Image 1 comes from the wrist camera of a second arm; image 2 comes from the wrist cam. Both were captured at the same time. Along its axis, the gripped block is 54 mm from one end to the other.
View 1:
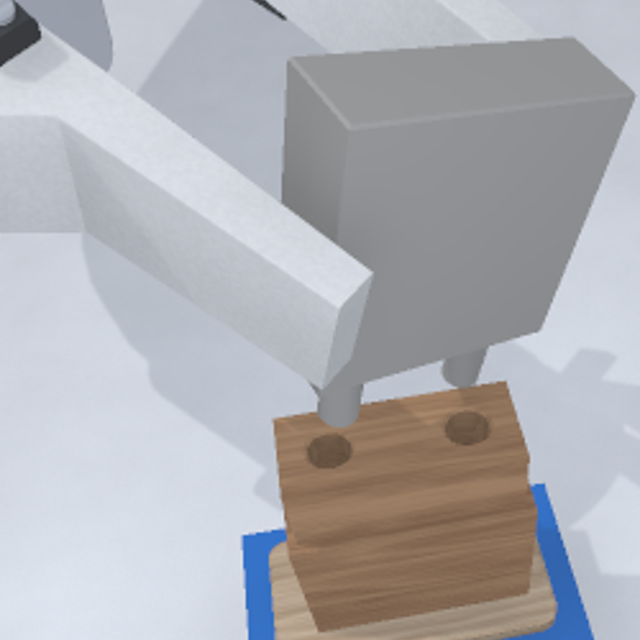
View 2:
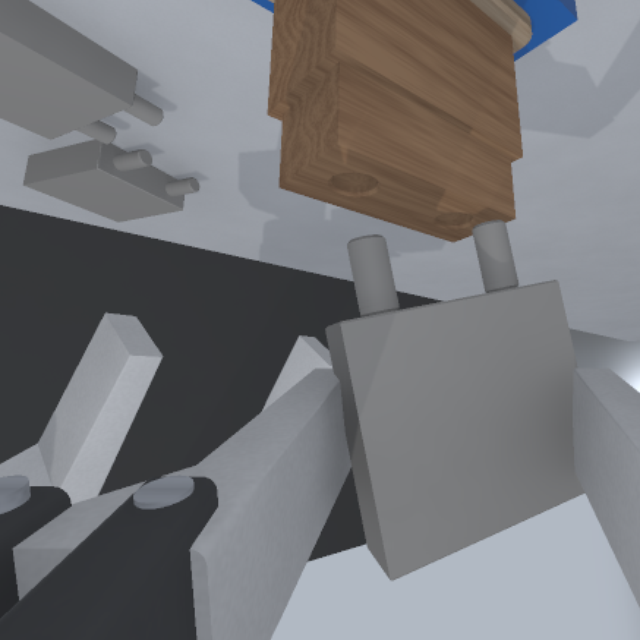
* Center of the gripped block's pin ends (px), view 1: (400, 394)
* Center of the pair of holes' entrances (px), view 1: (398, 437)
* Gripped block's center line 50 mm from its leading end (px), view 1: (468, 111)
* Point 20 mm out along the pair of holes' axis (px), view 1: (387, 354)
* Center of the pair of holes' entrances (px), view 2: (409, 204)
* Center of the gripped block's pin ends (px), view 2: (430, 230)
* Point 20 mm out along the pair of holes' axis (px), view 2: (411, 303)
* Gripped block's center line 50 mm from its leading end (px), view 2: (485, 493)
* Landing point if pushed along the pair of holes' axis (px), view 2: (429, 200)
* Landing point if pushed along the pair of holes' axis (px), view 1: (403, 419)

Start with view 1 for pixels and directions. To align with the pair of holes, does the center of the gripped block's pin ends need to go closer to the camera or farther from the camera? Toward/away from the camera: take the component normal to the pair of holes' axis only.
Closer

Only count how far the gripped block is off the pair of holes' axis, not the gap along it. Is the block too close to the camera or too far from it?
Too far

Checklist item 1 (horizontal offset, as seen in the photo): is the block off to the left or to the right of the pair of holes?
Right

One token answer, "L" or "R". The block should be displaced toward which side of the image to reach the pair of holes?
L

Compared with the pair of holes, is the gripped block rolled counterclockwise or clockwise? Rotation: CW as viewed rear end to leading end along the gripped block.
Counterclockwise

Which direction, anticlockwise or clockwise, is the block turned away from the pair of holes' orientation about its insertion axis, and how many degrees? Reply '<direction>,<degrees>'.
anticlockwise,22

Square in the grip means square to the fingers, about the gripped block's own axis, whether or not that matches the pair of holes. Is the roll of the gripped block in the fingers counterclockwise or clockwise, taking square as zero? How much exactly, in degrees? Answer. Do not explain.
Clockwise, 26 degrees

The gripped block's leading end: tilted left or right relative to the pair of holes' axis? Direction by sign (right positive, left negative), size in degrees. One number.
-15

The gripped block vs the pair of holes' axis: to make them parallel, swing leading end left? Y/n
No
